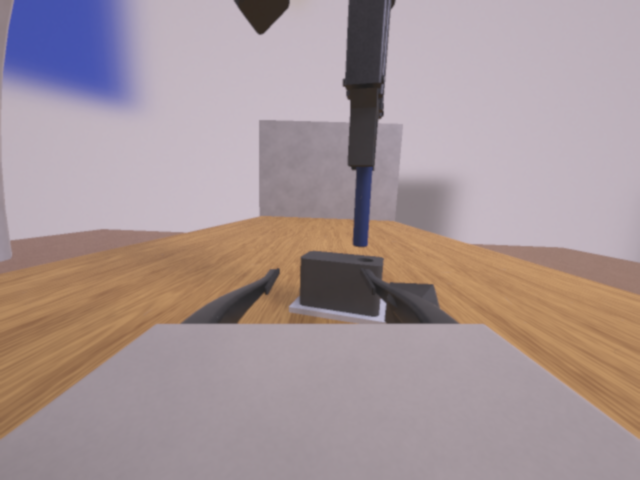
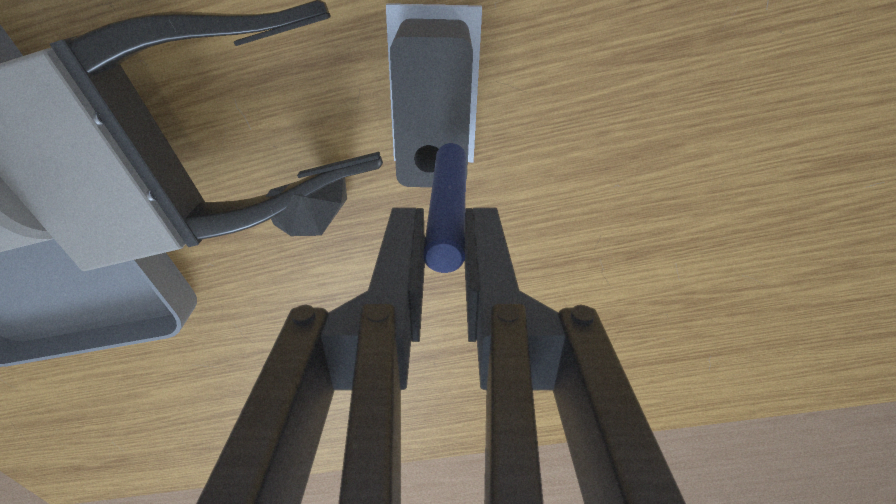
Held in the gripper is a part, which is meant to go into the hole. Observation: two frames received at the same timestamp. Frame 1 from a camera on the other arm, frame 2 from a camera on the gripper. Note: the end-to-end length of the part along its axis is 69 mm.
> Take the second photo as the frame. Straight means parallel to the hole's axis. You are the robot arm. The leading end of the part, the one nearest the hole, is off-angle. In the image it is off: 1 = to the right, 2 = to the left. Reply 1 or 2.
1

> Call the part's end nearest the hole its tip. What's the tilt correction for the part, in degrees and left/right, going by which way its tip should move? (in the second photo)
2° left

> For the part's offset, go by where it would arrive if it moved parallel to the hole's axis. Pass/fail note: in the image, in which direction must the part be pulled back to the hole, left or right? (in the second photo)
Left

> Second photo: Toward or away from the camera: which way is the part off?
Toward the camera

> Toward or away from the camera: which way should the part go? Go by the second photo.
Away from the camera

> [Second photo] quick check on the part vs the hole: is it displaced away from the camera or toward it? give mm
toward the camera, 5.6 mm
